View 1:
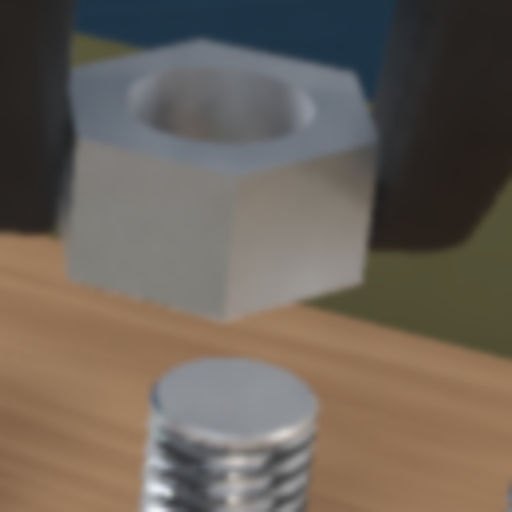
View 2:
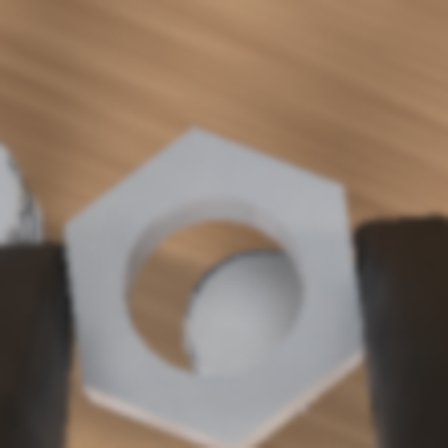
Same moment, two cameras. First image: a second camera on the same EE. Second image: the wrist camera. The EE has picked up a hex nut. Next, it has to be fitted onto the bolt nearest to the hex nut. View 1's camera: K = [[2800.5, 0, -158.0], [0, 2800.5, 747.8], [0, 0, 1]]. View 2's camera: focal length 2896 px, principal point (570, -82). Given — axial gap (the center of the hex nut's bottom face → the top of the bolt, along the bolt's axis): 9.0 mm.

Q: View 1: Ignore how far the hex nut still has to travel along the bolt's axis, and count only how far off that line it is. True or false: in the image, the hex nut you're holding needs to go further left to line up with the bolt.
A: False
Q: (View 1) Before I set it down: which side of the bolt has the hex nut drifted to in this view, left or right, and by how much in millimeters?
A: Left, 3 millimeters
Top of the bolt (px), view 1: (234, 396)
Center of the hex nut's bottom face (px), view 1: (204, 248)
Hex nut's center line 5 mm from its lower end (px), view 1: (213, 165)
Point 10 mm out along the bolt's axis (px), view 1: (252, 238)
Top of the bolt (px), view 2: (262, 325)
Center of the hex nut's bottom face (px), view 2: (218, 305)
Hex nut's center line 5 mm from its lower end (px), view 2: (216, 293)
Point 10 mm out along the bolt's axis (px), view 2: (261, 306)
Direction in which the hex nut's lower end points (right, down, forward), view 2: [-0.09, 0.26, 0.96]
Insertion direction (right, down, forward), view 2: [-0.09, 0.24, 0.97]
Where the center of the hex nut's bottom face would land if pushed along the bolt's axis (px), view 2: (221, 321)
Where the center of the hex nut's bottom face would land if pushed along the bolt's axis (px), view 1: (190, 390)
